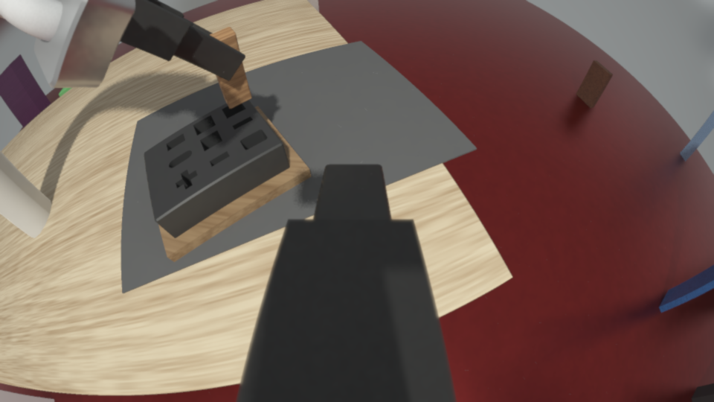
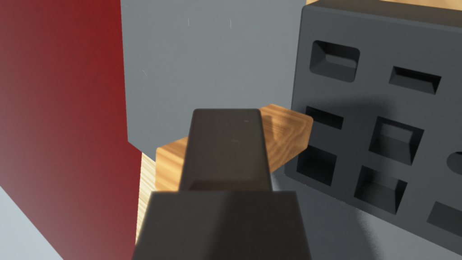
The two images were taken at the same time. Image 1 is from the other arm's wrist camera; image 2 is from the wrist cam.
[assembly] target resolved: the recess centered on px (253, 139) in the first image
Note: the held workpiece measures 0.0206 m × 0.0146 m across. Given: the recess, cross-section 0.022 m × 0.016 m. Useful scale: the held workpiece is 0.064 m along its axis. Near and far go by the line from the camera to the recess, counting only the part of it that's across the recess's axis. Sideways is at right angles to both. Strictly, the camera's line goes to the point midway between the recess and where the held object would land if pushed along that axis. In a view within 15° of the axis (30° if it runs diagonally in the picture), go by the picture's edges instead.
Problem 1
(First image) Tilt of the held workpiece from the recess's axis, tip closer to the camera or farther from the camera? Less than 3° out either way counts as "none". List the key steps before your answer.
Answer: If it were straight, the held workpiece would be seen about 59° from end-on
It's seen about 48° from end-on
Its back end leans 59 - 48 = 11° closer to the camera, so its tip points farther from the camera
Final answer: Farther
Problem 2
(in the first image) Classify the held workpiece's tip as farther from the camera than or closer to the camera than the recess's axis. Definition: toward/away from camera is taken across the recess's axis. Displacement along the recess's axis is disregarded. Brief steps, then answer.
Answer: The first image: tip at [238, 98], recess at [253, 139]
The second image: tip at [288, 125], recess at [333, 61]
Let g be the gap along the axis, d the offset away from the first image's camera, and s the offset to the right in the first image
s ≈ 0.2 mm
In the first image it looks 37.2 mm out along the axis: 0.77 g + 0.64 d = 37.2
In the second image it looks 11.2 mm across the axis (down is positive): 0.58 d - 0.82 s = 11.2
Solving: g = 32.0 mm, d = 19.6 mm
Final answer: Farther
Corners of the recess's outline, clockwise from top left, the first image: [239, 140], [261, 128], [268, 138], [245, 150]
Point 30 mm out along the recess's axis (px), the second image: [302, 83]
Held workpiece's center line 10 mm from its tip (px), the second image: [276, 132]
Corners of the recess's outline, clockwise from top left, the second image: [313, 39], [361, 48], [353, 83], [308, 72]
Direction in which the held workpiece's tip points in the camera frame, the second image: [0.60, -0.25, 0.76]
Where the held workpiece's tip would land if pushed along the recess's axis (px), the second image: [321, 98]
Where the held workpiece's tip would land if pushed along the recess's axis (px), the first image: [248, 126]
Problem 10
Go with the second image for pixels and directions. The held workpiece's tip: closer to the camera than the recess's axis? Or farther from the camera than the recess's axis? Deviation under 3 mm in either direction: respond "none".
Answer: Farther
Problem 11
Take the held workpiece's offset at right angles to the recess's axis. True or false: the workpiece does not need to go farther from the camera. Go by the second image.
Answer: True
